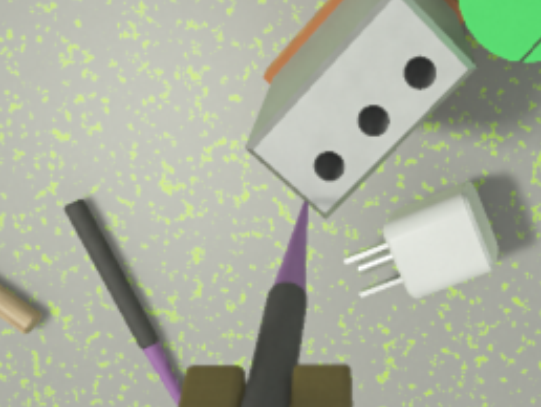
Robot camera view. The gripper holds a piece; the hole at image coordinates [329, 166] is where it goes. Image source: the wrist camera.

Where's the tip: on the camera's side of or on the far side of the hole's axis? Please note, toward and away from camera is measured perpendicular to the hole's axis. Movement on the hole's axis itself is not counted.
far side

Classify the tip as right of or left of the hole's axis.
left

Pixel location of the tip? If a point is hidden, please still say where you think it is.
(305, 204)

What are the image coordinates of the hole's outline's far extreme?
(326, 181)

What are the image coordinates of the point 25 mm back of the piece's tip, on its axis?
(298, 243)

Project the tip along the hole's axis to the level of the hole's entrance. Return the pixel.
(306, 200)
